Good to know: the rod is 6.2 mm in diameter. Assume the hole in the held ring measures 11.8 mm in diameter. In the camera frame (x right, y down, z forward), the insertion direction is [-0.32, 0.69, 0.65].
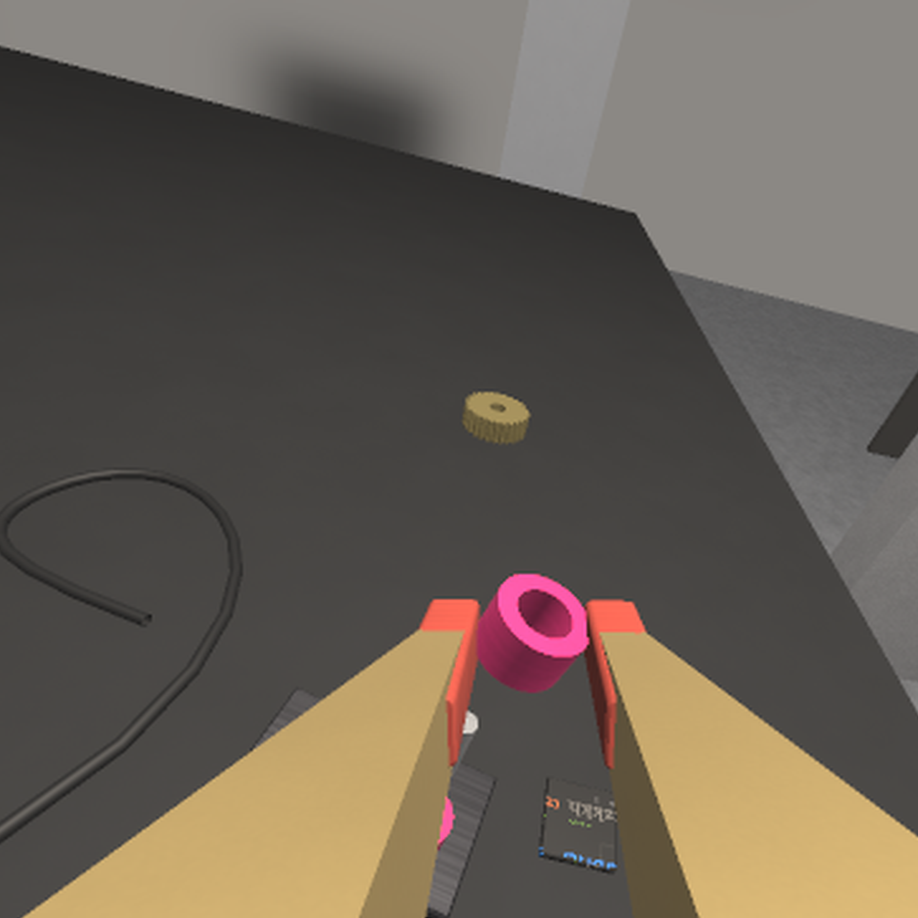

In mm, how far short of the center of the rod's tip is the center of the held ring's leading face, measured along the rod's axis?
34.0 mm
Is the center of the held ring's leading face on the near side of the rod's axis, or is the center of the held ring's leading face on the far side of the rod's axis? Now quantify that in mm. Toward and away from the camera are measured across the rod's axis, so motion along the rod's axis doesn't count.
Near side, 3.1 mm
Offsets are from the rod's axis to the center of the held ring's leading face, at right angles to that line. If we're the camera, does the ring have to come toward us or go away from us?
away from us
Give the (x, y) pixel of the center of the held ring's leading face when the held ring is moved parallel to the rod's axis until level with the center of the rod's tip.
(472, 737)
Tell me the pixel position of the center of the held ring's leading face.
(517, 650)
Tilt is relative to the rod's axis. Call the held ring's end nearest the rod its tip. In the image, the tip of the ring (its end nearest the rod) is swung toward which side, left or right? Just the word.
left
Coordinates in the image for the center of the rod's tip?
(465, 722)
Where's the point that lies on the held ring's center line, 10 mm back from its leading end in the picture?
(540, 620)
